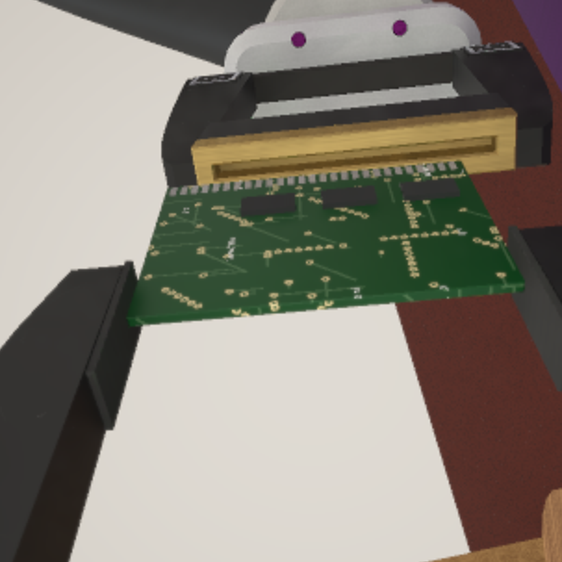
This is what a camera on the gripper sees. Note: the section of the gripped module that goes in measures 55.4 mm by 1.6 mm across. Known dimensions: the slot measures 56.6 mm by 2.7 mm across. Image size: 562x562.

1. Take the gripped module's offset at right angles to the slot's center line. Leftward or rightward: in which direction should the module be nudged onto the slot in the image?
Rightward

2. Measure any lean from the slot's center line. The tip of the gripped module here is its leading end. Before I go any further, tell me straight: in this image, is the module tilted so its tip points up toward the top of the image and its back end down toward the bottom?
Yes

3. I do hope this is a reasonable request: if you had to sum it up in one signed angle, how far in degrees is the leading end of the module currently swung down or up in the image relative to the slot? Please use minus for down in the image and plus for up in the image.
+6.3°

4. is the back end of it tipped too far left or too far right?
right

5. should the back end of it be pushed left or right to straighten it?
left

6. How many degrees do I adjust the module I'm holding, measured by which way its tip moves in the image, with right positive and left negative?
4.4°

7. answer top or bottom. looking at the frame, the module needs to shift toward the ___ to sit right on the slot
top

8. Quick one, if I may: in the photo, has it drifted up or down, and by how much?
Down, 1 mm

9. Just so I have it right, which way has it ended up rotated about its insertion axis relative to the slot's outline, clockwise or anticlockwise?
Clockwise

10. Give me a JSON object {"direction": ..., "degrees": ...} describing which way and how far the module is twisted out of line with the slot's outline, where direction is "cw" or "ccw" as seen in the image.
{"direction": "cw", "degrees": 1.5}

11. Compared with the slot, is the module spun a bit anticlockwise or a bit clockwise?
clockwise
